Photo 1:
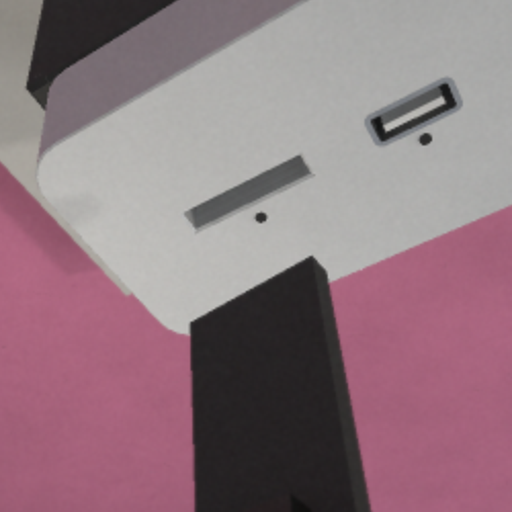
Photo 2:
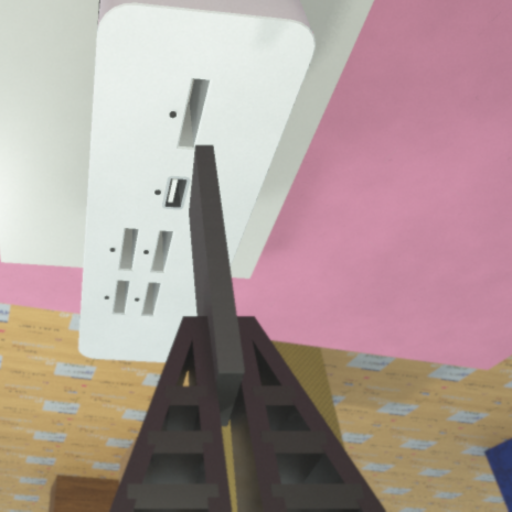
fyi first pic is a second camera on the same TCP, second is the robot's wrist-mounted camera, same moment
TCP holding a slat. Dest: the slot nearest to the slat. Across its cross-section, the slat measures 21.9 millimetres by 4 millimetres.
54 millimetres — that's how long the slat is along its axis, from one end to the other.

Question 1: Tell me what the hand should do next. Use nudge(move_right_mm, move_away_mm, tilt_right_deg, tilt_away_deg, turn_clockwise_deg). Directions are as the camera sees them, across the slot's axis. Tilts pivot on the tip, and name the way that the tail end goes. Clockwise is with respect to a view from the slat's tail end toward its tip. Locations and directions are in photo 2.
nudge(0.0, 0.0, 0, 0, 6)
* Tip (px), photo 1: (255, 296)
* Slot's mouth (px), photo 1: (245, 195)
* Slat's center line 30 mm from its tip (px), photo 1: (273, 463)
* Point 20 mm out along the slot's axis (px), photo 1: (254, 276)
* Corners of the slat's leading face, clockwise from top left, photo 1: (189, 321), (311, 254), (326, 270), (205, 335)
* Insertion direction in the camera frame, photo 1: [0.00, -0.74, 0.67]
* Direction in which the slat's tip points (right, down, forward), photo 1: [0.00, -0.74, 0.67]
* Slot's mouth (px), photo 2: (193, 116)
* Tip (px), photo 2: (200, 180)
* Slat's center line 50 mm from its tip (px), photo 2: (221, 382)
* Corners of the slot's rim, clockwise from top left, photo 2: (193, 79), (210, 81), (193, 148), (178, 147)
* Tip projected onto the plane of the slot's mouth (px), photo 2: (193, 115)
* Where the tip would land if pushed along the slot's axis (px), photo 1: (245, 195)
